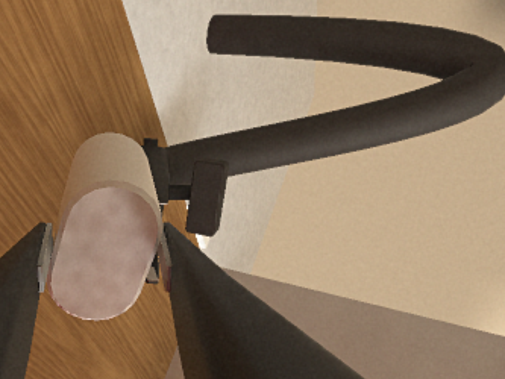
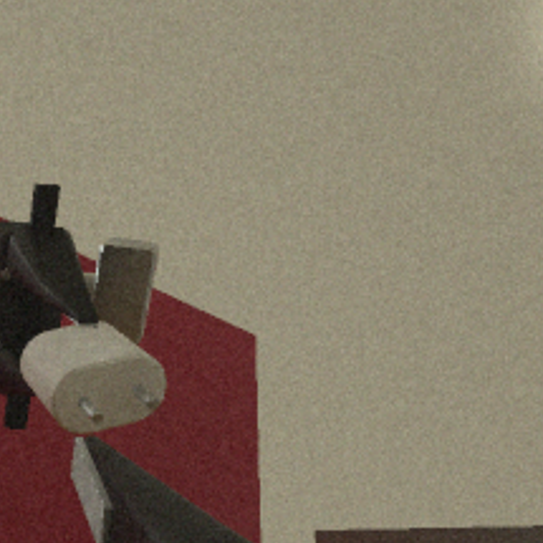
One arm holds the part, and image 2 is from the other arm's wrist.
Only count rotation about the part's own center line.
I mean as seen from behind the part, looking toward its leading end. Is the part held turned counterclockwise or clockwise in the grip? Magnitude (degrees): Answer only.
Clockwise, 16°
